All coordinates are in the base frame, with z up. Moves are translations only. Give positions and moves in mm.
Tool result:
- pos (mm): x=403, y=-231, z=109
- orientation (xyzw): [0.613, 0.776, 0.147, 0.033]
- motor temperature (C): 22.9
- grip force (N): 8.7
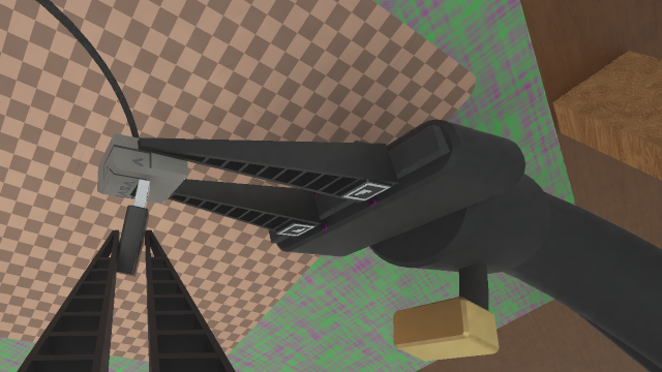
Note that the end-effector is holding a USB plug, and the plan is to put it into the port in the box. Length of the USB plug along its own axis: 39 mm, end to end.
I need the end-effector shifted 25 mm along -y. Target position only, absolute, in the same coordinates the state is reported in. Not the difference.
x=403, y=-256, z=109
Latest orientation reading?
[0.613, 0.776, 0.147, 0.033]
